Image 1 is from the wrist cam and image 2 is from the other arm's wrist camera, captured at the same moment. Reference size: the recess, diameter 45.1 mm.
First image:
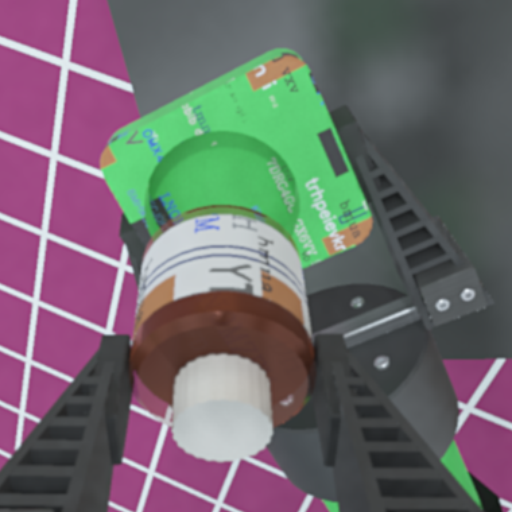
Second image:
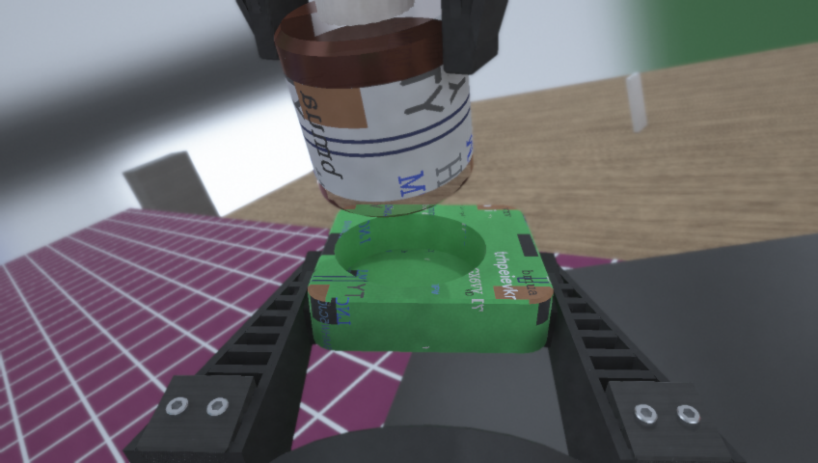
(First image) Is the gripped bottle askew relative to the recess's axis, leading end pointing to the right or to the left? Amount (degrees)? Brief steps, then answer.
Leading end at (221, 265)
50 mm back along its center line: (222, 417)
If it were straight, that would be at (221, 369)
The difference has a component of 0.1 px to the right
At about 4.95 px/mm, that's 0.1 / 4.95 = 0.0 mm
Its tail end leans asin(0.0 / 50) = 0° that way
=> 0 degrees

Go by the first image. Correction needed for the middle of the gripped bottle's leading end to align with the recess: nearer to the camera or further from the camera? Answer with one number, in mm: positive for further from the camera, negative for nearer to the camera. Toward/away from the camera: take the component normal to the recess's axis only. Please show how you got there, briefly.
The first image: leading end at (221, 265), recess at (221, 208)
The second image: leading end at (396, 173), recess at (410, 245)
Let g be the gap along the axis, d the offset away from the first image's camera, and s the offset to the right in the first image
s ≈ -0.1 mm
In the first image it looks 14.9 mm out along the axis: 0.33 g + 0.94 d = 14.9
In the second image it looks 19.0 mm out along the axis: 0.88 g - 0.42 d - 0.23 s = 19.0
Solving: g = 24.9 mm, d = 7.1 mm
=> -7.1

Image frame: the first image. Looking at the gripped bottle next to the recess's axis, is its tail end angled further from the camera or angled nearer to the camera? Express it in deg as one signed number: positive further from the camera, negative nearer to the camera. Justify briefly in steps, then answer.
If it were straight, the gripped bottle would be seen about 24° from end-on
It's seen about 39° from end-on
Its tail end leans 39 - 24 = 15° further from the camera, so its leading end points nearer to the camera
=> 15
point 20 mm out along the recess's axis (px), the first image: (221, 233)
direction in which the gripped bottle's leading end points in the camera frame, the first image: [0.03, -0.66, 0.75]
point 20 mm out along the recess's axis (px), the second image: (409, 182)
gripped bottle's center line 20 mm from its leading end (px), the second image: (384, 103)
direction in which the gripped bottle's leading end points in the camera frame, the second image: [0.13, 0.76, 0.64]
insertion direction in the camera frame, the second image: [0.01, 0.89, 0.45]
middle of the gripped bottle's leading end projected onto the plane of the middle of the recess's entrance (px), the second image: (398, 255)
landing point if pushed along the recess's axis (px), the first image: (221, 230)
